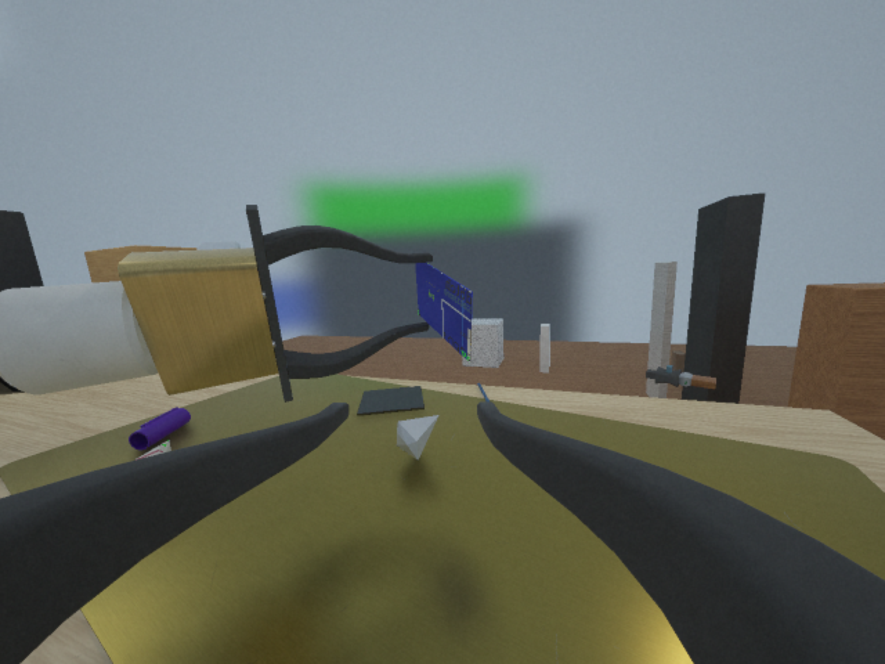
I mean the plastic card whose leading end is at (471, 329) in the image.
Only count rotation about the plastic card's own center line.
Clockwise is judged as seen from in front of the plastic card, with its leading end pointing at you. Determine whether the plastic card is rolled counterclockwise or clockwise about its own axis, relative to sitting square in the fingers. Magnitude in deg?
Counterclockwise, 6°
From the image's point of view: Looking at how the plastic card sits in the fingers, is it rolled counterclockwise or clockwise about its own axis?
Counterclockwise
